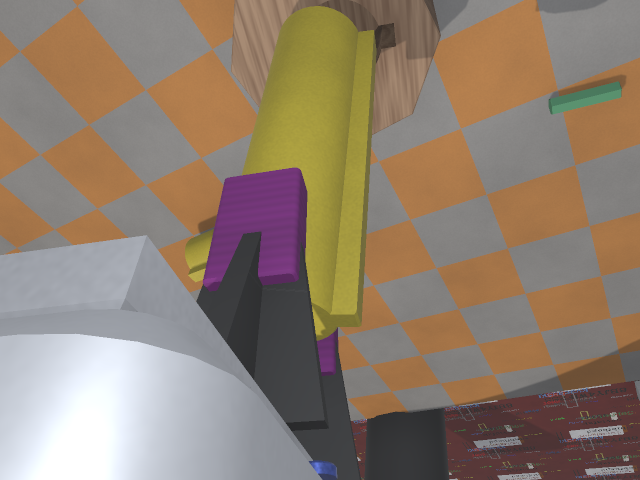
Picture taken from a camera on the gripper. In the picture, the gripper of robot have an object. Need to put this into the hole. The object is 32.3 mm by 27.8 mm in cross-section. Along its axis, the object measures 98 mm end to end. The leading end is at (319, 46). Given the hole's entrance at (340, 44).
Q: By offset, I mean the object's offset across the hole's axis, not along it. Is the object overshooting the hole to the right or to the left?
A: left
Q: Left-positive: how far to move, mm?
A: -6 mm
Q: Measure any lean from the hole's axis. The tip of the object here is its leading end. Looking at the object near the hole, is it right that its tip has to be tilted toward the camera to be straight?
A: No
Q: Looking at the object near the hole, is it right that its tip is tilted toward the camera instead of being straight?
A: Yes
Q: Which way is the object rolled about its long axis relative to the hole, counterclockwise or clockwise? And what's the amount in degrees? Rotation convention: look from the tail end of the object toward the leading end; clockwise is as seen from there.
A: 1 deg clockwise
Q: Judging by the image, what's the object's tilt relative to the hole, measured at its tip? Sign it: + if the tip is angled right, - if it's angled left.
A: -4°
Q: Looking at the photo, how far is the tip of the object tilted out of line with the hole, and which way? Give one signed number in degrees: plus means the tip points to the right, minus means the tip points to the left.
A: -4°
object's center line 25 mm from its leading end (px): (311, 96)
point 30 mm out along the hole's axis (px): (331, 80)
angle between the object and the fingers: 9 deg
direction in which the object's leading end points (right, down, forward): [0.10, -0.83, 0.55]
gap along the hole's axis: 6 mm
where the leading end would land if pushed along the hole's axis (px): (321, 40)
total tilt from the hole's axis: 14 deg
